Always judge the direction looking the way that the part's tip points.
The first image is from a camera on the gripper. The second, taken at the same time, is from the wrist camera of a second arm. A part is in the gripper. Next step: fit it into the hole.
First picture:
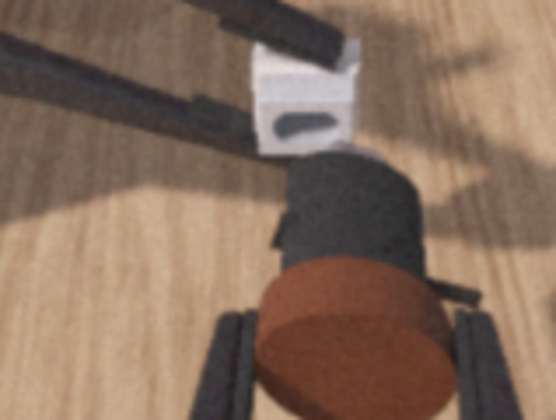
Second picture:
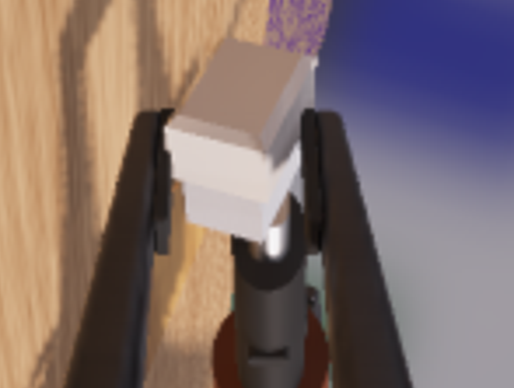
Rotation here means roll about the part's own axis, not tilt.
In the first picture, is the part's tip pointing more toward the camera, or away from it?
away
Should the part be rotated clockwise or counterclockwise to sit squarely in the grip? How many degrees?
19° counterclockwise
